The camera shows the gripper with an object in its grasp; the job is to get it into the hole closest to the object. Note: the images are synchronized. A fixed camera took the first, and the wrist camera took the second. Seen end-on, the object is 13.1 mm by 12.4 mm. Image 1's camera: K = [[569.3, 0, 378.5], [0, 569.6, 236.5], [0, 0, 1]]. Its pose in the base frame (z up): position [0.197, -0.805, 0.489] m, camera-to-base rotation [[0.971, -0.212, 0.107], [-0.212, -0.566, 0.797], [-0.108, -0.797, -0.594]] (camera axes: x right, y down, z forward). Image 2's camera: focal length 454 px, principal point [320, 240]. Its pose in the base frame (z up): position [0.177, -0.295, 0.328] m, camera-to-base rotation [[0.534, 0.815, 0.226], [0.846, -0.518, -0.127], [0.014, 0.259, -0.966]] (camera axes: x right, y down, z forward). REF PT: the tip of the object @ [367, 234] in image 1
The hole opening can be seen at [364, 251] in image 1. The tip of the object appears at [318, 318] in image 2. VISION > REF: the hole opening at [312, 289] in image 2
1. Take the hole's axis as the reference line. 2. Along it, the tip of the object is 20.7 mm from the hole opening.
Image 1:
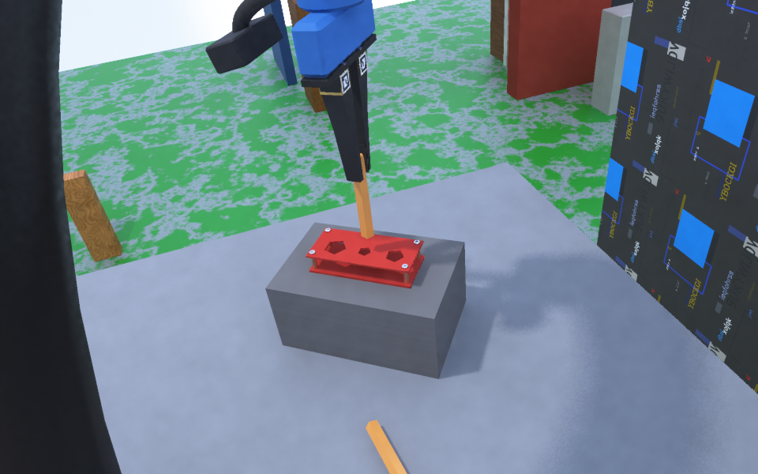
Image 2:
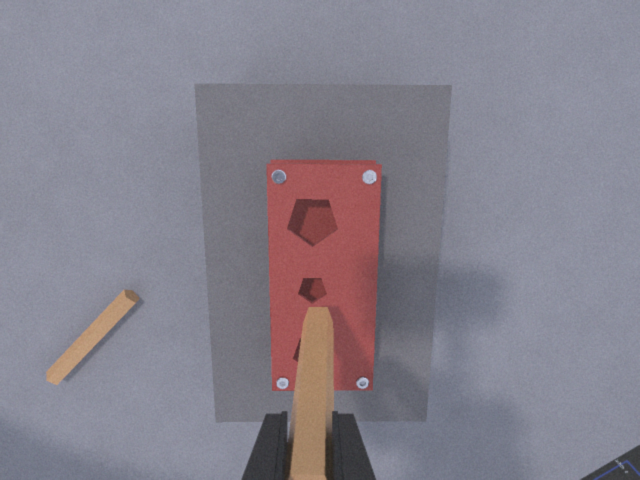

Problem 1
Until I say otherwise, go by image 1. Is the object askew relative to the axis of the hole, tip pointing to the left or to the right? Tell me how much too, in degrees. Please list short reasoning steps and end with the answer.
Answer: Tip at [367, 234]
50 mm back along its center line: [362, 194]
If it were straight, that would be at [361, 193]
The difference has a component of 0.4 px to the right
At about 1.04 px/mm, that's 0.4 / 1.04 = 0.4 mm
Its tail end leans asin(0.4 / 50) = 0° that way
Final answer: 0°

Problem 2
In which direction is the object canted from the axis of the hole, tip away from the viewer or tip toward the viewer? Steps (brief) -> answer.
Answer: If it were straight, the object would be seen about 54° from end-on
It's seen about 51° from end-on
Its tail end leans 54 - 51 = 3° toward the viewer, so its tip points away from the viewer
Final answer: away

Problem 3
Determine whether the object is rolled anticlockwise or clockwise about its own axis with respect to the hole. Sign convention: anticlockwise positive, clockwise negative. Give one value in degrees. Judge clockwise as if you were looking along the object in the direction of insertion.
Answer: 0

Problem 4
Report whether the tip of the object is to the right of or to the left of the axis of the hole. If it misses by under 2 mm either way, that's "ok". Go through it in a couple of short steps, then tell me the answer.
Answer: Tip at [367, 234], hole at [364, 251]
Gap along the axis ≈ 20.7 mm
Pushed straight in, it lands at [370, 250]
Its miss has a component of 5.8 px to the right
Scale that way ≈ 0.96 px/mm
Offset = 5.8 / 0.96 = 6.0 mm
Final answer: right
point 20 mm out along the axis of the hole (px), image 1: [362, 236]
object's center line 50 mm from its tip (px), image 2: [314, 387]
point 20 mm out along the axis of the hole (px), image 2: [312, 306]
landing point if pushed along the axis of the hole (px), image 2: [317, 300]
